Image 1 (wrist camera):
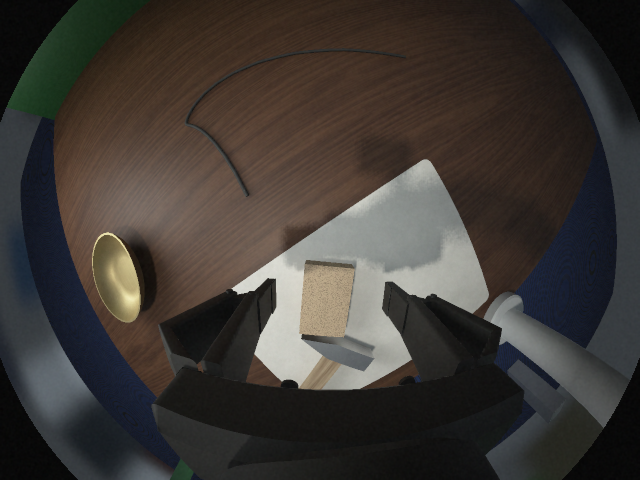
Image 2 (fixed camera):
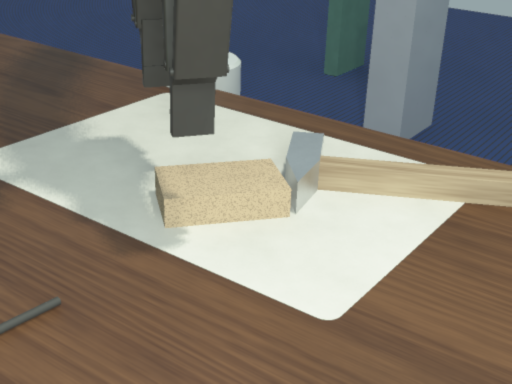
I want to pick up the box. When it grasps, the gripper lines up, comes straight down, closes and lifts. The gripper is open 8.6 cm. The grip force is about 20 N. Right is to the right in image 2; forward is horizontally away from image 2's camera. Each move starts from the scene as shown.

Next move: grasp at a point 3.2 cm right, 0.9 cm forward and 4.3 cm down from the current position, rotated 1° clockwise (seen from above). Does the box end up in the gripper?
No.

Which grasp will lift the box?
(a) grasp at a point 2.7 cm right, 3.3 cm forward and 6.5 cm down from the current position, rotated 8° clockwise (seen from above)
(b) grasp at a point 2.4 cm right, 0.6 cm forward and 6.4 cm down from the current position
(b)

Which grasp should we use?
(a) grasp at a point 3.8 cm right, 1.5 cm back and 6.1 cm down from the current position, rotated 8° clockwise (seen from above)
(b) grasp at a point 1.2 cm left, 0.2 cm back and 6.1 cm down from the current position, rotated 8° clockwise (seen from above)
(b)

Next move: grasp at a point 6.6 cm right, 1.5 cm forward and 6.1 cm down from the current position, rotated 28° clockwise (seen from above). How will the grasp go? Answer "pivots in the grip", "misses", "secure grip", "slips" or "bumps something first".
bumps something first
